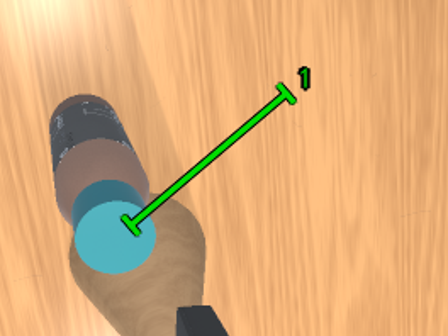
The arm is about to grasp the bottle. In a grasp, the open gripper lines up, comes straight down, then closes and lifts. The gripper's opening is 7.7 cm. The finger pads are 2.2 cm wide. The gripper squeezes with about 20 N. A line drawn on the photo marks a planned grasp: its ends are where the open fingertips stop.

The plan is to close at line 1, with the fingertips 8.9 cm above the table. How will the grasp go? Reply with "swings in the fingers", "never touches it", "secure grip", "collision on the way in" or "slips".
collision on the way in
